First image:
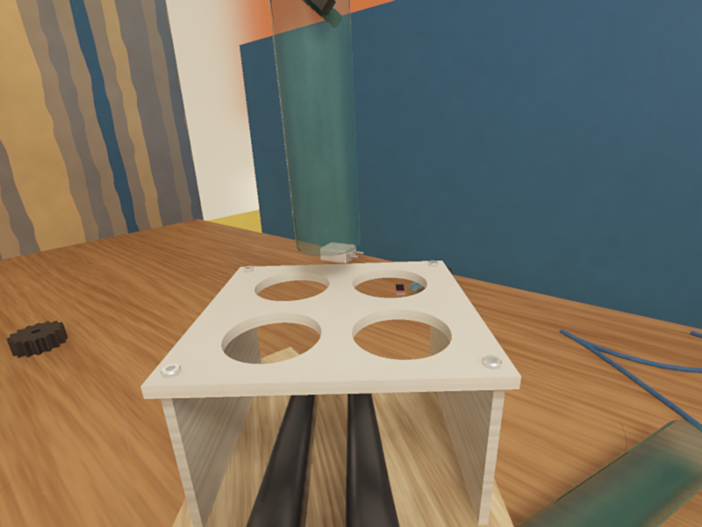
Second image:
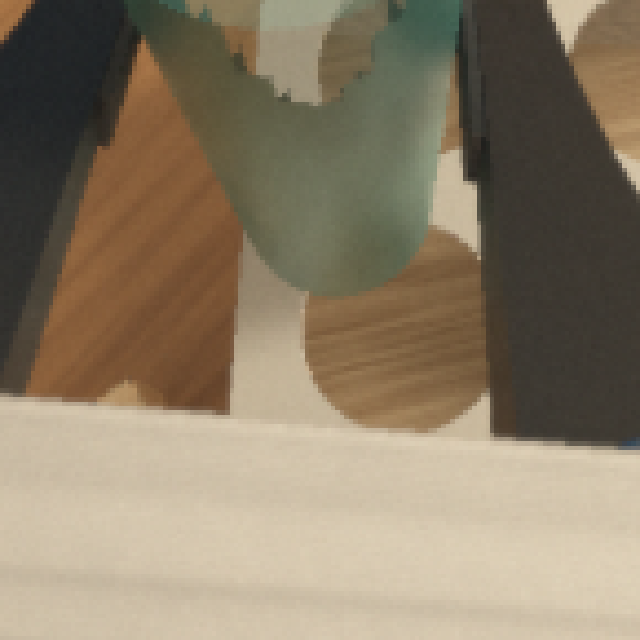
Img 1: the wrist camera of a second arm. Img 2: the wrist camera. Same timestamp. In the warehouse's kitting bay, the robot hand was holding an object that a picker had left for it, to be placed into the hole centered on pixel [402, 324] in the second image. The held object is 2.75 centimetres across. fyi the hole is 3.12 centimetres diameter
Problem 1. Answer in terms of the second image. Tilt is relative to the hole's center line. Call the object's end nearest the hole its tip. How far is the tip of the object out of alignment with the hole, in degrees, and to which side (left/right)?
2 degrees, left

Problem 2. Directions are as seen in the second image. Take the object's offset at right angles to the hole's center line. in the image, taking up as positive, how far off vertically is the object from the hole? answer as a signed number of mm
+15.7 mm

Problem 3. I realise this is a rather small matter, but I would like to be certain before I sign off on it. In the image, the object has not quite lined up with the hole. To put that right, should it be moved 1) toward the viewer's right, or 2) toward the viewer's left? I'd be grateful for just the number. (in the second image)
1
